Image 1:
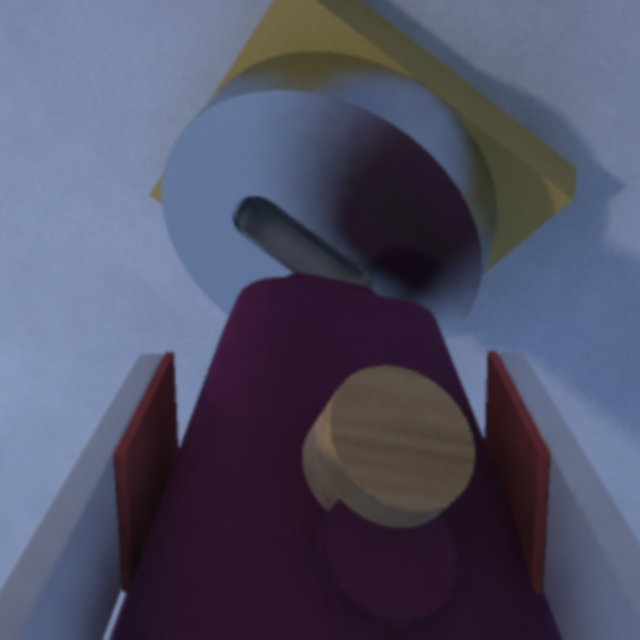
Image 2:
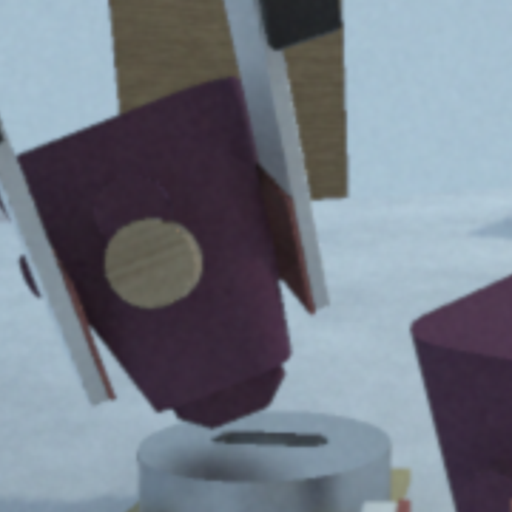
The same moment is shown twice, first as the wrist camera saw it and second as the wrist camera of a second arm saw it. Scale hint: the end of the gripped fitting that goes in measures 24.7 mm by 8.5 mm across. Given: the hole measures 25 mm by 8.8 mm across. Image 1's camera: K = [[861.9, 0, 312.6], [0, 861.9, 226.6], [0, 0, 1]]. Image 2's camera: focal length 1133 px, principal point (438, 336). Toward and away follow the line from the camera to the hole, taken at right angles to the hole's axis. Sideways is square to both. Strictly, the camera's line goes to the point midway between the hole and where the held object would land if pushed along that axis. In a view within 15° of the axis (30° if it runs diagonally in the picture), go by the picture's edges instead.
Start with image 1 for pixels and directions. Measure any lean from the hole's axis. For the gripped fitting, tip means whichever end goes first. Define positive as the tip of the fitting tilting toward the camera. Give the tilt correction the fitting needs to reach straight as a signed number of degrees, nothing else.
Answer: -3.9
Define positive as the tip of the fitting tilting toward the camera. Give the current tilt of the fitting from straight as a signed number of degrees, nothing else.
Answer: 3.9
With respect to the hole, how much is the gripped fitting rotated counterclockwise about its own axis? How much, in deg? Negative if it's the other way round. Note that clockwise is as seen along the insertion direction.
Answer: +12.0
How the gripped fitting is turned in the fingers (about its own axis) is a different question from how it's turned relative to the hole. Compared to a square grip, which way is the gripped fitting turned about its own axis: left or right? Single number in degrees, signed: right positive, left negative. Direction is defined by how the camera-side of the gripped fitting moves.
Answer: +19.1
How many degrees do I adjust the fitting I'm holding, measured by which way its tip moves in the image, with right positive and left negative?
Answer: 21.7°
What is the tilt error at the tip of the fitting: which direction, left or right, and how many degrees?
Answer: Left, 21.7°
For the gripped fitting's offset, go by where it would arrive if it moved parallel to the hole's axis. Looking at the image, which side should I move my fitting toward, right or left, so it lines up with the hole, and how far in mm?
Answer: Left, 6 mm
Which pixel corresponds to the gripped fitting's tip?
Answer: (328, 287)
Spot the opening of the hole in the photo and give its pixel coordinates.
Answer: (303, 253)
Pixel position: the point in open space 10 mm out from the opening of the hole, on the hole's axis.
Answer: (280, 293)
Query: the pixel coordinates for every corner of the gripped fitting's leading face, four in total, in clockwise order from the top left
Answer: (290, 270), (373, 287), (363, 303), (282, 287)
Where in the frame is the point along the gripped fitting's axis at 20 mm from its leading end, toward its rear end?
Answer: (328, 403)
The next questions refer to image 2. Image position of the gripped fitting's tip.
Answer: (240, 417)
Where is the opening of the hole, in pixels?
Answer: (270, 438)
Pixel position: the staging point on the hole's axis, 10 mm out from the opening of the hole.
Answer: (269, 393)
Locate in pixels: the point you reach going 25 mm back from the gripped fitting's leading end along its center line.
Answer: (194, 308)
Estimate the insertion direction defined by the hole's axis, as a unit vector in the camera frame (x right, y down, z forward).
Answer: [-0.01, 0.98, 0.19]
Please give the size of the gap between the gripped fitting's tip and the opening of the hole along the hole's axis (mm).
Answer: 5
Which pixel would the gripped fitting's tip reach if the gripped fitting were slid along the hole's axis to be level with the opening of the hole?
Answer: (241, 440)
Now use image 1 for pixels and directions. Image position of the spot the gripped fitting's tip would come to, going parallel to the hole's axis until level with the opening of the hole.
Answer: (338, 266)
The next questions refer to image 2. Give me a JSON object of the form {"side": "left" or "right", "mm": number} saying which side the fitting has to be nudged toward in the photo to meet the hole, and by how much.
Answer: {"side": "right", "mm": 6}
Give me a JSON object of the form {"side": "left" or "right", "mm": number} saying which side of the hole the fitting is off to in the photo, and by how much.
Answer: {"side": "left", "mm": 6}
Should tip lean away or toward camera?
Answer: away
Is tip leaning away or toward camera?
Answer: toward
